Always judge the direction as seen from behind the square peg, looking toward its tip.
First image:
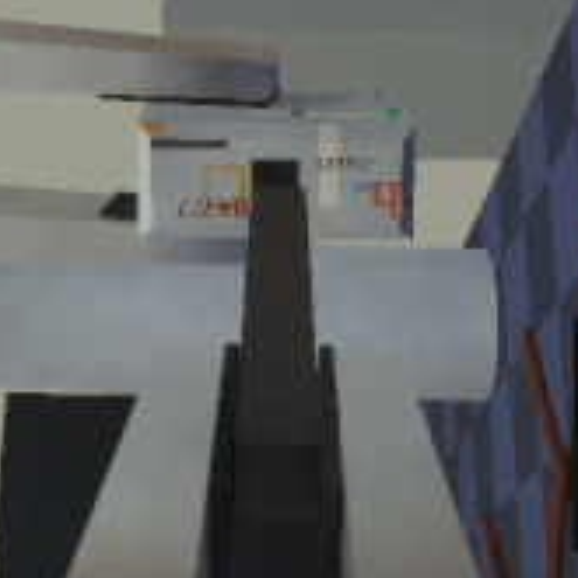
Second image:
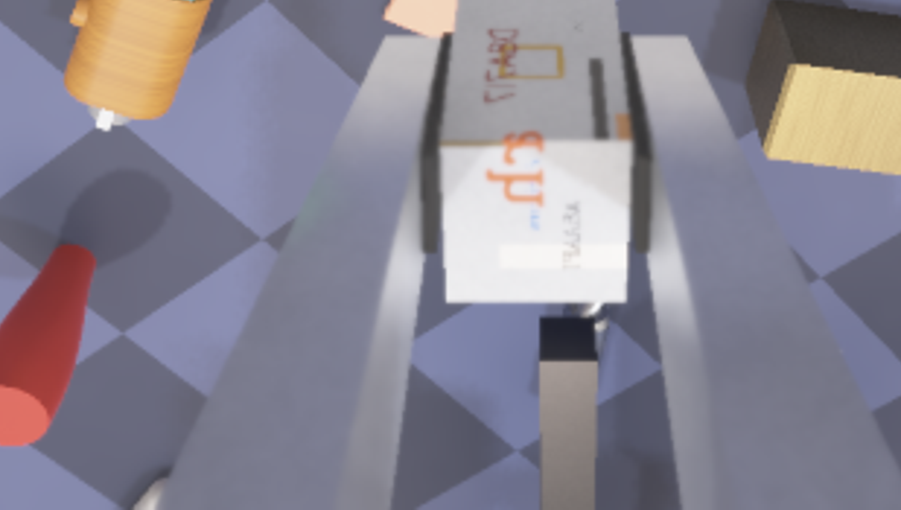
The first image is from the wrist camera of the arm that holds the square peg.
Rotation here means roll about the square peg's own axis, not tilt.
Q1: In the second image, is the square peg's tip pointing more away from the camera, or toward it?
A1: toward
